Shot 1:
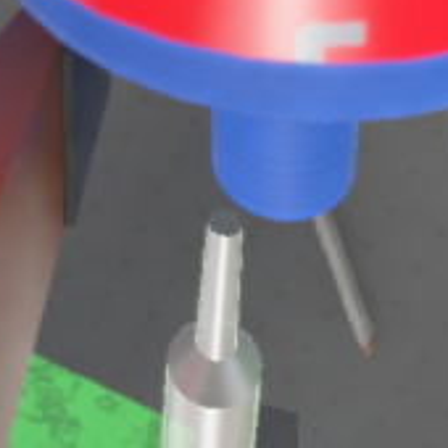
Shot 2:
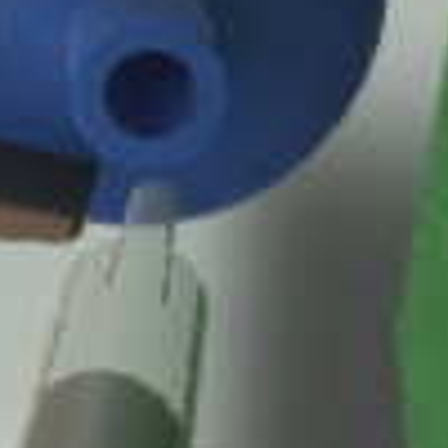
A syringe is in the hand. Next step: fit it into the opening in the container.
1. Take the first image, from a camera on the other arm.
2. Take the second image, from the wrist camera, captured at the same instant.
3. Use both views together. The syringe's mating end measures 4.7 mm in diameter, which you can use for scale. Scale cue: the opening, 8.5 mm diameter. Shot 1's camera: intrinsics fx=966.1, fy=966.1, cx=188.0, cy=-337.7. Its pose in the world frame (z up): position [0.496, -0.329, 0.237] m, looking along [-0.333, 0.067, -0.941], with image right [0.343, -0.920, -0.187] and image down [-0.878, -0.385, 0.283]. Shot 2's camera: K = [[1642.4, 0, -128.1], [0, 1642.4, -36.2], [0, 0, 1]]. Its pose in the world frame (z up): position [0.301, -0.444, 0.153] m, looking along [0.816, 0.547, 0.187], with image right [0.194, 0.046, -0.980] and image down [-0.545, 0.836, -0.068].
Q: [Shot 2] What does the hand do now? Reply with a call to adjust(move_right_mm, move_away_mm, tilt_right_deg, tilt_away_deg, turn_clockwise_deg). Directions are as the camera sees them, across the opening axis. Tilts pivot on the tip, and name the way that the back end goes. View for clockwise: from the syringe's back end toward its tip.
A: adjust(1.2, -5.9, 8, 0, 0)
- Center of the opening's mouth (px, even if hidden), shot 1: (282, 159)
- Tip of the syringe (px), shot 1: (225, 222)
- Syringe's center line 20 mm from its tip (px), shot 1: (214, 365)
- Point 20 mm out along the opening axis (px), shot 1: (277, 290)
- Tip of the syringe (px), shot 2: (155, 201)
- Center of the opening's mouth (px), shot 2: (150, 94)
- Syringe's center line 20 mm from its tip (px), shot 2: (133, 308)
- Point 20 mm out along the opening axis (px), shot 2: (165, 173)
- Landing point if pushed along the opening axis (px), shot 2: (147, 157)
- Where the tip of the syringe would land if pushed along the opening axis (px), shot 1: (225, 149)
